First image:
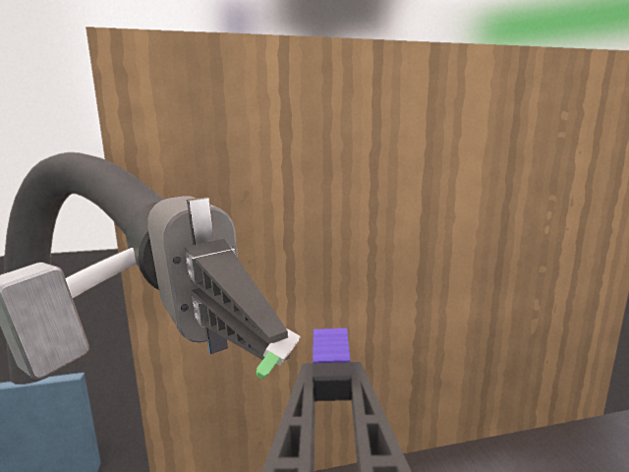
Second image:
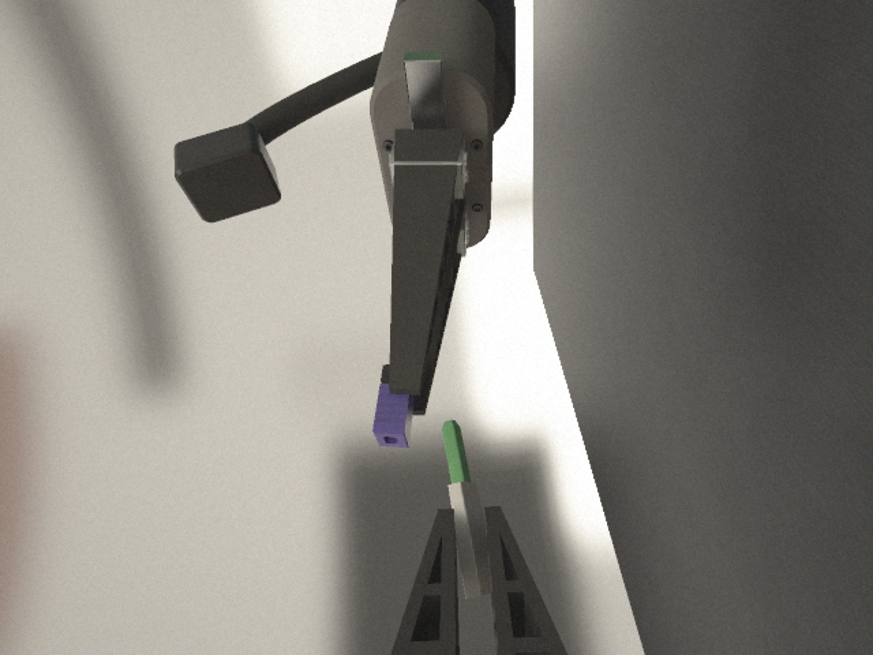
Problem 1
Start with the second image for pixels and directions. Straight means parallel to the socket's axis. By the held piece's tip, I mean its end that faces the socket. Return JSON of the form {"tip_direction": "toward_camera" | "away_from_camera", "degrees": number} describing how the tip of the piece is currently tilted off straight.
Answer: {"tip_direction": "toward_camera", "degrees": 10}

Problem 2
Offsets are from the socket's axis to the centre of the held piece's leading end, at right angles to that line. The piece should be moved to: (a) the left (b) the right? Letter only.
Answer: a

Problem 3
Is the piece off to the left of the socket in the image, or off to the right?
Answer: It's off to the right.

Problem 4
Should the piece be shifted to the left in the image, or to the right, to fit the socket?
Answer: It should be shifted to the left.

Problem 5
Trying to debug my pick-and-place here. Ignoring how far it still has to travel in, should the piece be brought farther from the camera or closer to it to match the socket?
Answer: Farther

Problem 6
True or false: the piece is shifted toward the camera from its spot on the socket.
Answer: True

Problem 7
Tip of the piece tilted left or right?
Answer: Left

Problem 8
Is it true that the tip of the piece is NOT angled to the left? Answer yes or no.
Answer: no
